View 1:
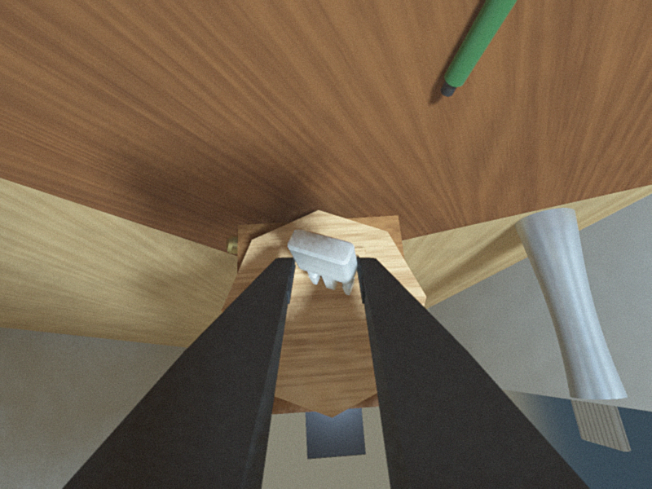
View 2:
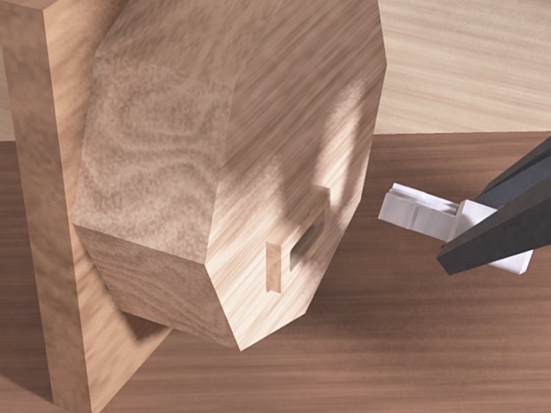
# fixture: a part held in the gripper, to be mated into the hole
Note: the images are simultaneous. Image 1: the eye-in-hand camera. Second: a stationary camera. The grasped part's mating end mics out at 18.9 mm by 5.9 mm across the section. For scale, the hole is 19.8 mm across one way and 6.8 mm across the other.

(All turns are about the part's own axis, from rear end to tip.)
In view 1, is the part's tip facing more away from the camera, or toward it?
away

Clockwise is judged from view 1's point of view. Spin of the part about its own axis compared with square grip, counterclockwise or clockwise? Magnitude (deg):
clockwise, 22 degrees

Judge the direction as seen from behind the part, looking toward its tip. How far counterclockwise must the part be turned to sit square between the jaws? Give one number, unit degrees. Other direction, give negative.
22

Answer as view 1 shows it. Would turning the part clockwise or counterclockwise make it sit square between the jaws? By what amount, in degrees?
counterclockwise, 22 degrees

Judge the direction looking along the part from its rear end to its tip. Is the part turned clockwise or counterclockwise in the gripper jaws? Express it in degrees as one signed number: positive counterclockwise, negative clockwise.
-22
